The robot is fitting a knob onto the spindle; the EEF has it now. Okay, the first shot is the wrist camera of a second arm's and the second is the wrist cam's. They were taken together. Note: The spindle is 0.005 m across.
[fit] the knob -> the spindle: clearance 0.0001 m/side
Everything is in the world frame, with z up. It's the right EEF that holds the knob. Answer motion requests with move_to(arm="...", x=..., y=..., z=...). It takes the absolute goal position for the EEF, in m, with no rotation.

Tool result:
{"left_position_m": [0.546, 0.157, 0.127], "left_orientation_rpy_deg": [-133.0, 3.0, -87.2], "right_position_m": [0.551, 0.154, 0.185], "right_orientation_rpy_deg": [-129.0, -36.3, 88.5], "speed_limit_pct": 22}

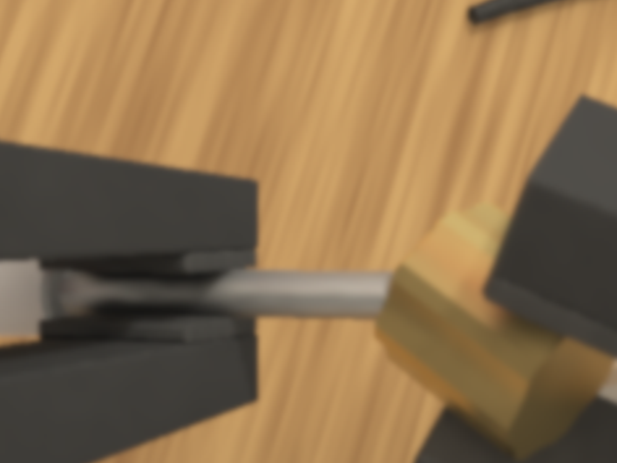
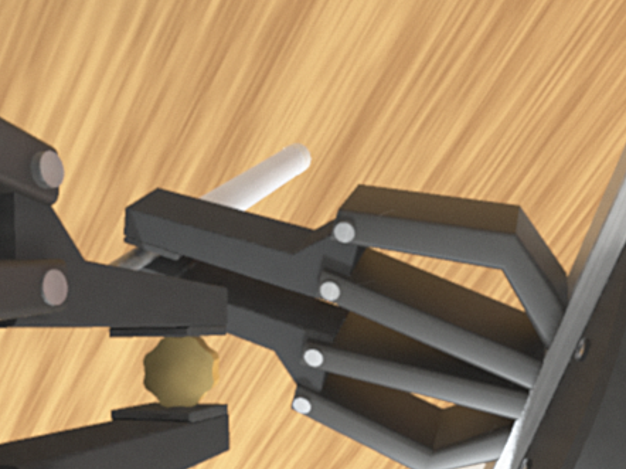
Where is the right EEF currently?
[0.551, 0.154, 0.185]
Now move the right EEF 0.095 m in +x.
move_to(arm="right", x=0.646, y=0.154, z=0.185)
